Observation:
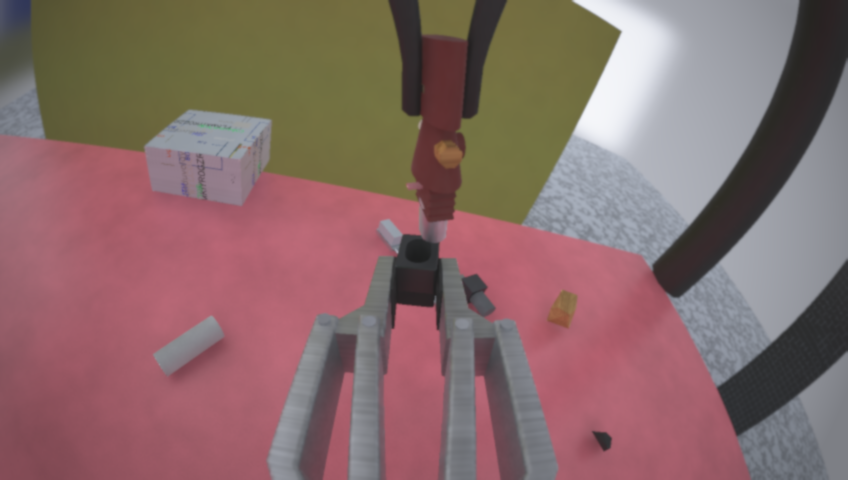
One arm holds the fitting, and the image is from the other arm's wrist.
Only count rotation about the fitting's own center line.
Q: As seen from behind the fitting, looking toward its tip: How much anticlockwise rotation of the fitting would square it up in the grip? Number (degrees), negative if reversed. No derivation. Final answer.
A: -14.0

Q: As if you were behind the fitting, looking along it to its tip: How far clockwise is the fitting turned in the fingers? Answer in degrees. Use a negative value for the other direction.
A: -14.0

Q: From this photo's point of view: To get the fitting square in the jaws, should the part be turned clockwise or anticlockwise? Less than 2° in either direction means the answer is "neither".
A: clockwise

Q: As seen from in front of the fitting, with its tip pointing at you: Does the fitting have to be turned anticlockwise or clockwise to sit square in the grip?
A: anticlockwise
